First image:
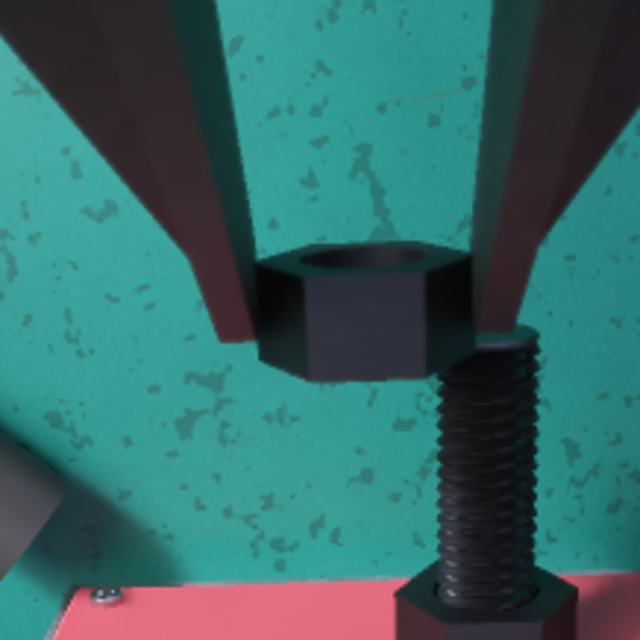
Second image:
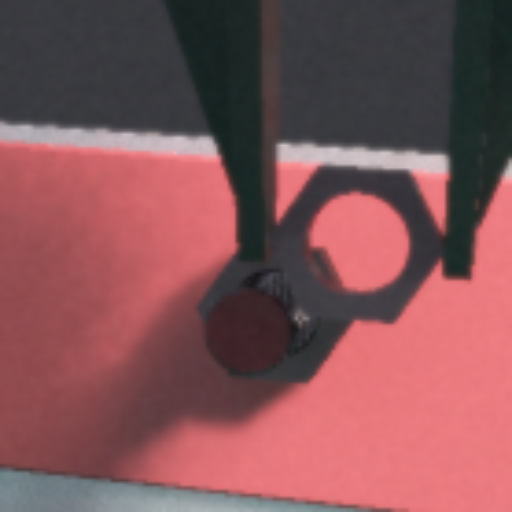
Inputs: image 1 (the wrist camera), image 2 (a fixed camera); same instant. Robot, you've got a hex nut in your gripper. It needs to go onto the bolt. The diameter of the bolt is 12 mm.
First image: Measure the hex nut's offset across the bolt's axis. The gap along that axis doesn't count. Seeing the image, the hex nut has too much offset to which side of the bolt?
The left

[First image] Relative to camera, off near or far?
Near

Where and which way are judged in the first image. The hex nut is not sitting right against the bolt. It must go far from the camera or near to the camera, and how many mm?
Far from the camera, by 14.0 mm.

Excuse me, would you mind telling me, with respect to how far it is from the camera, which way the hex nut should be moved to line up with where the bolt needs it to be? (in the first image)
Farther from the camera
